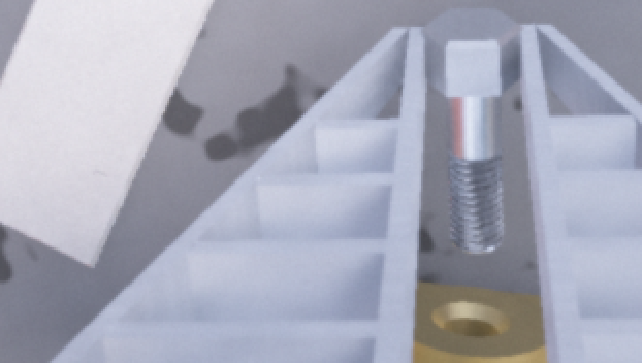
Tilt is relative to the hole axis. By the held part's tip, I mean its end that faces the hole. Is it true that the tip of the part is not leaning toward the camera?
Yes
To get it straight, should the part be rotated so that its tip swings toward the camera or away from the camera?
Toward the camera
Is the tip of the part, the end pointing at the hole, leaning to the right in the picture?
Yes
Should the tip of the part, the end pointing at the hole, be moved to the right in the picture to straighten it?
No
